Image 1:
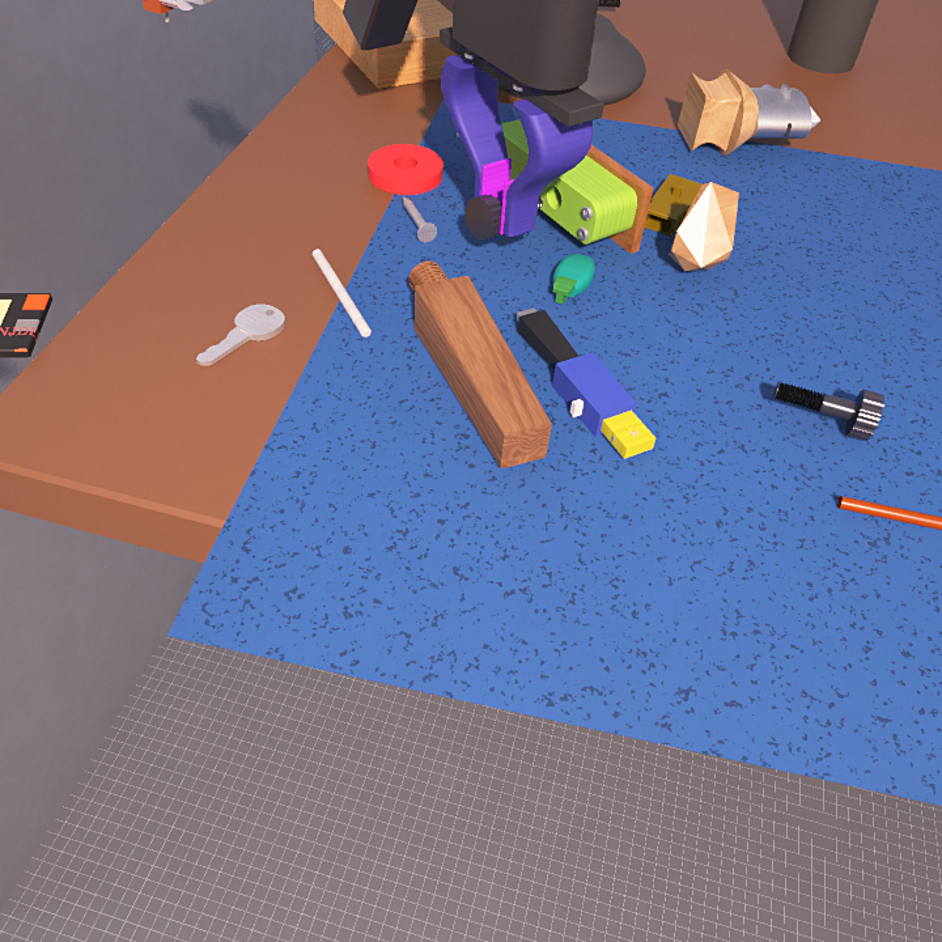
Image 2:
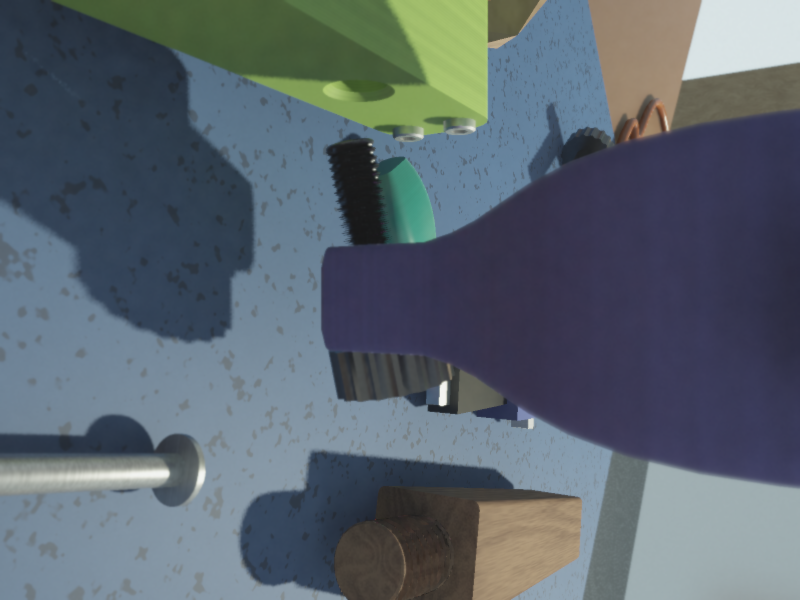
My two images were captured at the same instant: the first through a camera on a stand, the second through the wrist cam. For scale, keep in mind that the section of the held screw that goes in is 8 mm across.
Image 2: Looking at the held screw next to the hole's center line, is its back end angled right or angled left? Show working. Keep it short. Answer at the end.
Leading end at [349, 143]
30 mm back along its center line: [385, 331]
If it were straight, that would be at [349, 335]
The difference has a component of 36.0 px right
At about 6.33 px/mm, that's 36.0 / 6.33 = 5.7 mm
Its back end leans asin(5.7 / 30) = 11° that way, so its leading end points left
=> Right
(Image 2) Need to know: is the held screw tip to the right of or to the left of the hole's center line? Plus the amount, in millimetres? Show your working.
Leading end at [349, 143], hole at [359, 91]
Gap along the axis ≈ 8.7 mm
Pushed straight in, it lands at [349, 88]
Its miss has a component of 9.5 px left
Scale that way ≈ 6.35 px/mm
Offset = 9.5 / 6.35 = 1.5 mm
=> 1.5 mm left
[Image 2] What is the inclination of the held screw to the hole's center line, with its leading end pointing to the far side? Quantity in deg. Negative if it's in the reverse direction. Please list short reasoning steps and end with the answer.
If it were straight, the held screw would be seen about 77° from end-on
It's seen about 80° from end-on
Its back end leans 80 - 77 = 3° to the far side, so its leading end points to the near side
=> -3
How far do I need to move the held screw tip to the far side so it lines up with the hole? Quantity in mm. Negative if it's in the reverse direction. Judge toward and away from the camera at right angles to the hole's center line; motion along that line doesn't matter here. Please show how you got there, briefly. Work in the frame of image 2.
Image 2: leading end at [349, 143], hole at [359, 91]
Image 1: leading end at [537, 201], hole at [554, 197]
Let g be the gap along the axis, d the offset away from image 2's camera, and s the offset to the right in image 2
s ≈ -1.5 mm
In image 2 it looks 7.9 mm out along the axis: 0.96 g + 0.29 d = 7.9
In image 1 it looks -0.9 mm across the axis (down is positive): 0.95 d - 0.31 s = -0.9
Solving: g = 8.7 mm, d = -1.4 mm
=> +1.4
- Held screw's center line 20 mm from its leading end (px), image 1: [508, 210]
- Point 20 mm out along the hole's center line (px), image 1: [520, 208]
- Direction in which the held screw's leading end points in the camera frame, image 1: [0.72, -0.39, 0.57]
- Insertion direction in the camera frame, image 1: [0.83, -0.38, 0.41]
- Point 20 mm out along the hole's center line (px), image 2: [359, 217]
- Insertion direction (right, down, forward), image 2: [0.00, -1.00, 0.00]
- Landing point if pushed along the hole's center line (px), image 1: [551, 196]
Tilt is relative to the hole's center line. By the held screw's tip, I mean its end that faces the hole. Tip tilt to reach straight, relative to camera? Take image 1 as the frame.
11° toward the camera.
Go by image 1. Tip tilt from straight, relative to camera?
11° away from the camera.
